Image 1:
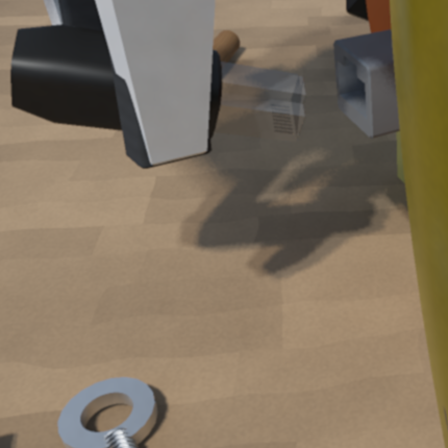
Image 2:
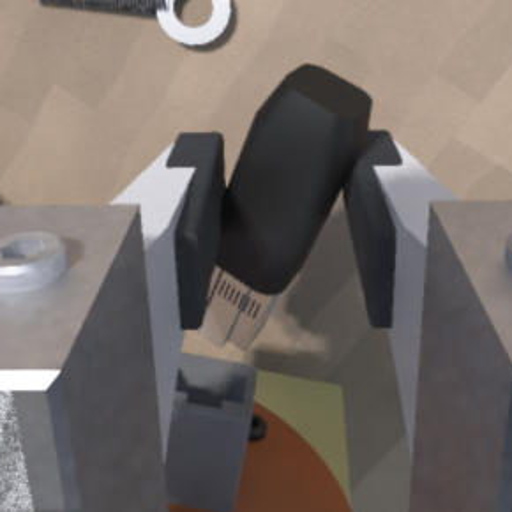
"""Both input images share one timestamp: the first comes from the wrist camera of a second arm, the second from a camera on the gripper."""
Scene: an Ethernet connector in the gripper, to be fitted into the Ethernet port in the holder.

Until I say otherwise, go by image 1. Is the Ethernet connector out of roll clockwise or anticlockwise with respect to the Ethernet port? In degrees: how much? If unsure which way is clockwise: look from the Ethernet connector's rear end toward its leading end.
20° clockwise

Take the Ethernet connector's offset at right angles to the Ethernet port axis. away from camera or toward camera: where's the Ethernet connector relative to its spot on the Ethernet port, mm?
away from camera, 1 mm

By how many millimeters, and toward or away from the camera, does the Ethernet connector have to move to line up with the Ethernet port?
1 mm toward the camera.

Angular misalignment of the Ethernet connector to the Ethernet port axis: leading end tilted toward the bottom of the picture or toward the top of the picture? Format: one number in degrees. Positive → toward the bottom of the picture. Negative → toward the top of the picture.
21

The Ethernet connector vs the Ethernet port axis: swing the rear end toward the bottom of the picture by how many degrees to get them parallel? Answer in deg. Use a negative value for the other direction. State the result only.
21

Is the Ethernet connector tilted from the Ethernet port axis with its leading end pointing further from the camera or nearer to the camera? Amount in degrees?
2° nearer

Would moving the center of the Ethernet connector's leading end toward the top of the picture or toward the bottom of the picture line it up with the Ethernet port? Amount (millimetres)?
1 mm up

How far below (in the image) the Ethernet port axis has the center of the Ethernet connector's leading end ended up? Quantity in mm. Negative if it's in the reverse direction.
1

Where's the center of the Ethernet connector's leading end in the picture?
(298, 107)

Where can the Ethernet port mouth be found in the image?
(351, 89)

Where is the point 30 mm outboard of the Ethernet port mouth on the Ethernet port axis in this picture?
(194, 125)

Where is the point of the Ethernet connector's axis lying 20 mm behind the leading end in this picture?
(185, 92)

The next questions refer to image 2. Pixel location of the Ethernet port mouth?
(208, 382)

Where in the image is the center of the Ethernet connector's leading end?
(225, 320)

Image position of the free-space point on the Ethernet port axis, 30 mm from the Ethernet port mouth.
(238, 213)

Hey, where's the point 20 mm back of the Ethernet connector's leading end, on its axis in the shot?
(264, 232)

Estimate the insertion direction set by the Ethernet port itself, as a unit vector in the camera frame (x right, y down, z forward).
[-0.18, 0.96, 0.22]

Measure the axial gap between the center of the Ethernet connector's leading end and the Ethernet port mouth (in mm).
11

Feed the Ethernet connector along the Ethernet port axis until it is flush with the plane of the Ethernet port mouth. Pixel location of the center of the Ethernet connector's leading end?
(214, 377)

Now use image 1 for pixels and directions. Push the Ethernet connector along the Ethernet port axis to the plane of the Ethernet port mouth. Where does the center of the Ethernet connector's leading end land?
(350, 95)
